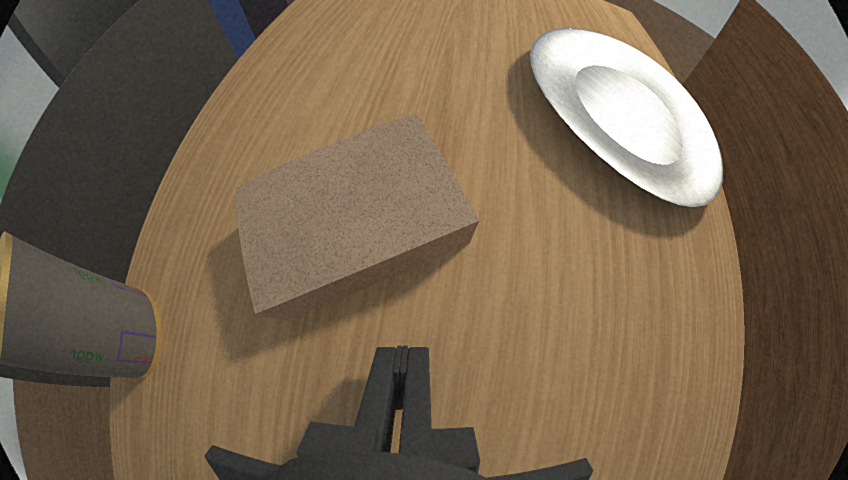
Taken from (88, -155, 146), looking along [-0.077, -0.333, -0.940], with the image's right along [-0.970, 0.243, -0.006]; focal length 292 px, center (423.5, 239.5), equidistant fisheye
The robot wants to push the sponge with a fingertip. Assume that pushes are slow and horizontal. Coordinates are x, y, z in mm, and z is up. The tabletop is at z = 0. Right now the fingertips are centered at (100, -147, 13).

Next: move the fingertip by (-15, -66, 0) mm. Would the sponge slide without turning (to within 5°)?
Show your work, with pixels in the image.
The push goes from (403, 364) to (403, 224).
In the image, it goes mostly up.
The center of mass is at (346, 214).
The push's line passes right of the center of mass.
Pushing up, right of the center of mass, turns it counterclockwise.
Answer: No.

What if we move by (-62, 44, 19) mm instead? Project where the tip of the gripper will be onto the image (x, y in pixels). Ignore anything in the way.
(572, 421)
